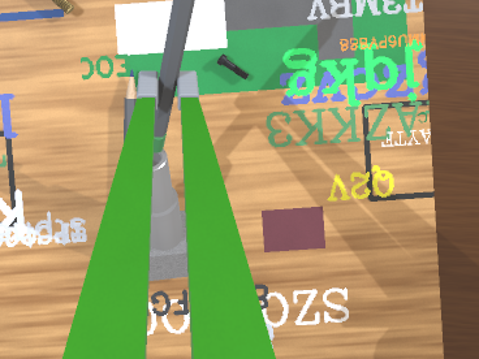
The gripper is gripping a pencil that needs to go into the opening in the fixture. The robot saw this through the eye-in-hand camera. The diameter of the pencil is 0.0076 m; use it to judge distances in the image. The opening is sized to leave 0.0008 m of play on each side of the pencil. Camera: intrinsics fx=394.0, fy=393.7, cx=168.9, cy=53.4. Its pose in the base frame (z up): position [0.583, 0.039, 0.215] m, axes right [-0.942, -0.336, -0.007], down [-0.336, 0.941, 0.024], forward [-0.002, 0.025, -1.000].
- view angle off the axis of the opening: 43°
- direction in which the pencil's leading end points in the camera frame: [-0.16, 0.83, 0.53]
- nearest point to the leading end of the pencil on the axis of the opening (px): [148, 151]
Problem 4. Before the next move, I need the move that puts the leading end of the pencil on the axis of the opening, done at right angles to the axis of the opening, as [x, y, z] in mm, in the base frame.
[2.0, 1.8, 1.2]
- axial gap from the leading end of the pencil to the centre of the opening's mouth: 4.0 mm
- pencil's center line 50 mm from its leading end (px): [173, 54]
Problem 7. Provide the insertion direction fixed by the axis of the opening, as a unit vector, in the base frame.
[-0.38, 0.76, -0.53]
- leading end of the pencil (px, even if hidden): [154, 148]
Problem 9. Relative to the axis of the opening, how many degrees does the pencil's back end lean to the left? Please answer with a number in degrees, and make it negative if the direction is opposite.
-15
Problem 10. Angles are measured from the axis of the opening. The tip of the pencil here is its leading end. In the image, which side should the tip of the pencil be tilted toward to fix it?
Right
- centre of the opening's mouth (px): [150, 157]
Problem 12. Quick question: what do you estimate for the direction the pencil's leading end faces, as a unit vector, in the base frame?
[-0.13, 0.85, -0.51]
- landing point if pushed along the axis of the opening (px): [155, 154]
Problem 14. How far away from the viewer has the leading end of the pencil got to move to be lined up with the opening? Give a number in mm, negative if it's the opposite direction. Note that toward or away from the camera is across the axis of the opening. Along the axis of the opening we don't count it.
-1.1
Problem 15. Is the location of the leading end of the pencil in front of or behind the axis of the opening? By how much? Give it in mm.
behind, 1.1 mm
